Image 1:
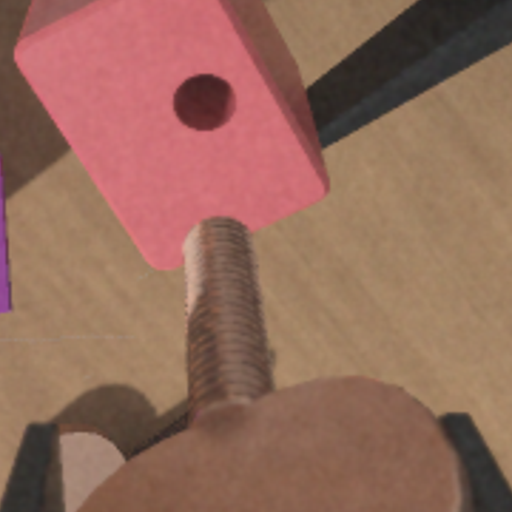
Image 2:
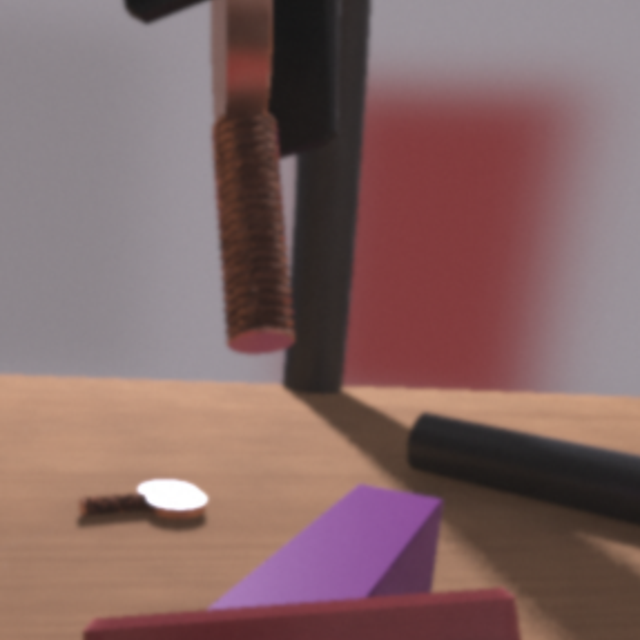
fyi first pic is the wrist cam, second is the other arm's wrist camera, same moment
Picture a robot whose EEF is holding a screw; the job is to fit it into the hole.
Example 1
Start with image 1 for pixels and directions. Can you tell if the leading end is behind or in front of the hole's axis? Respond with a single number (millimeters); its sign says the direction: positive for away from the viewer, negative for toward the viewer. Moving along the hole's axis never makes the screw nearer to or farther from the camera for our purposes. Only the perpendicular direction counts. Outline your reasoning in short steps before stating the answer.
Image 1: leading end at [219, 244], hole at [204, 102]
Image 2: leading end at [260, 343], hole at [306, 602]
Let g be the gap along the axis, d the offset away from image 1's camera, and s the offset to the right in image 1
s ≈ 0.5 mm
In image 1 it looks 15.4 mm out along the axis: 0.46 g + 0.89 d = 15.4
In image 2 it looks 28.6 mm out along the axis: 1.0 g + 0.01 s = 28.6
Solving: g = 28.6 mm, d = 2.5 mm
Answer: 2.5
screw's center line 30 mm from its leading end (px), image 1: [236, 464]
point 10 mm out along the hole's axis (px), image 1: [207, 139]
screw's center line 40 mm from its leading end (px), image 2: [236, 34]
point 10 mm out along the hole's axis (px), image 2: [298, 506]
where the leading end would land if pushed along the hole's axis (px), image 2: [281, 604]
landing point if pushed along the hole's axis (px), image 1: [209, 119]

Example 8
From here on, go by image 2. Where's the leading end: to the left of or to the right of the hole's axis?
left

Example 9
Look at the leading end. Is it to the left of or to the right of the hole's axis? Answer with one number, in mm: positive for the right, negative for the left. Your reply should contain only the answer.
-2.6
